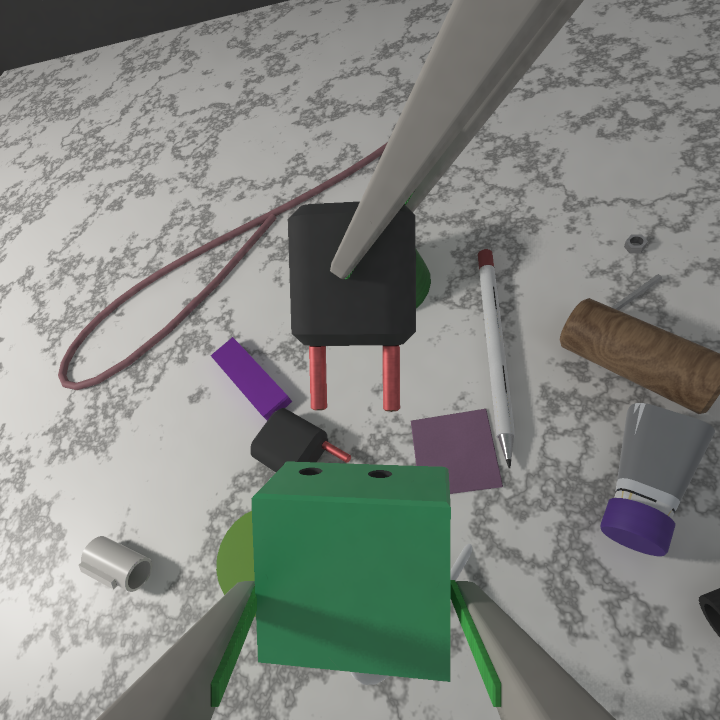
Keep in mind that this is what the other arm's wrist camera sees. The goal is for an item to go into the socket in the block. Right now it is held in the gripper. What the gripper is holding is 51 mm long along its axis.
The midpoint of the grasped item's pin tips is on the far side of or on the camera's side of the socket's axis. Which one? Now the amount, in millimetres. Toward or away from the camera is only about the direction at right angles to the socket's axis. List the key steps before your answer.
Tip at (354, 409), socket at (344, 472)
Gap along the axis ≈ 17.8 mm
Pushed straight in, it lands at (356, 476)
Its miss has a component of 4.3 px towards the camera
Scale that way ≈ 1.25 px/mm
Offset = 4.3 / 1.25 = 3.4 mm
Answer: Camera's side, 3.4 mm
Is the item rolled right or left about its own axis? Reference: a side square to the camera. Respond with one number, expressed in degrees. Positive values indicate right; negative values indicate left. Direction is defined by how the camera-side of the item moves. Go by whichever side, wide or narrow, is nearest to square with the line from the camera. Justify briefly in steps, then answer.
Across its tip, its midline runs from (311, 409) to (399, 410)
Square to the camera, that would run from (310, 410) to (399, 408)
So it's rolled about 10° left
Answer: -10
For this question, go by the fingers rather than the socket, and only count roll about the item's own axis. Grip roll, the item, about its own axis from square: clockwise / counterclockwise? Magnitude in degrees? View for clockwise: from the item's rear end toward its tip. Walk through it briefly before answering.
Across its tip, its midline runs from (311, 409) to (399, 410)
Square in the fingers, that would run from (311, 409) to (399, 410)
So it's rolled about 0°
Answer: 0°
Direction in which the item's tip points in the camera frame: [0.02, 0.99, 0.11]
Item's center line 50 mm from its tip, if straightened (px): (351, 211)
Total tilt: 0°
